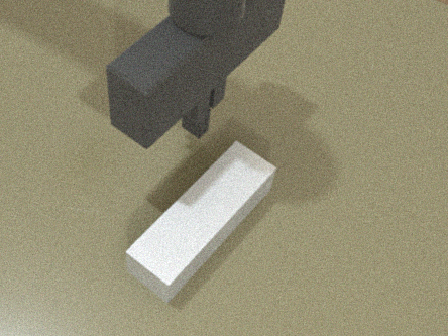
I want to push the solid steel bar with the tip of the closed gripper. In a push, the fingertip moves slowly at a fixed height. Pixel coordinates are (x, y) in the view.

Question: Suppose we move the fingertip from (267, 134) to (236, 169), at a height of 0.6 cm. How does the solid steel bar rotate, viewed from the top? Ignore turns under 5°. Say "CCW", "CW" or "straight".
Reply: straight
